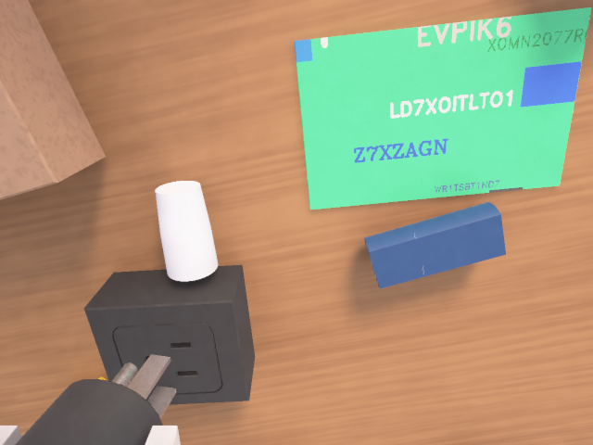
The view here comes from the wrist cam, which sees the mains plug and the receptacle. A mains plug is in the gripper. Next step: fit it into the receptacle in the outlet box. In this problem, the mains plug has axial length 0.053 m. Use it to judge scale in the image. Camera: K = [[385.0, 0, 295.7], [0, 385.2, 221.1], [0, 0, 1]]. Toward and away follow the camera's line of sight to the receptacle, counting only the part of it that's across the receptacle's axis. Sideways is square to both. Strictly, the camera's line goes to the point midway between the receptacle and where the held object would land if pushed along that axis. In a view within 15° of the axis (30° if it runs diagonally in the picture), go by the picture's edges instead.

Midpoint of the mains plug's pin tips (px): (149, 370)
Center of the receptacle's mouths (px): (169, 361)
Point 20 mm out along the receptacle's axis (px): (149, 409)
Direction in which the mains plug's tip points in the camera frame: [0.18, -0.40, 0.90]
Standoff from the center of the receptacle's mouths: 12 mm
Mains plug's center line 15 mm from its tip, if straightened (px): (130, 411)
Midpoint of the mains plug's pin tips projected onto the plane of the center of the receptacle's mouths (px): (161, 343)
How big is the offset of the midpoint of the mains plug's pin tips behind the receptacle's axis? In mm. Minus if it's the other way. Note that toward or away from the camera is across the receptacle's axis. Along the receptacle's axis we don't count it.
-6
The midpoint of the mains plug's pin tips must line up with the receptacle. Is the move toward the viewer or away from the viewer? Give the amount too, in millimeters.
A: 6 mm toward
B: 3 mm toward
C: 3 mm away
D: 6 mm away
D
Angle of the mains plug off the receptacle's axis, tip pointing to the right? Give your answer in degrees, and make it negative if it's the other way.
+9.5
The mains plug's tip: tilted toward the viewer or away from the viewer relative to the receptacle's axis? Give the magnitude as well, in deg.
4.9 degrees toward
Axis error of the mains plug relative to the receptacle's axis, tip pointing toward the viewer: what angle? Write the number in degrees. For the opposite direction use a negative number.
+4.9
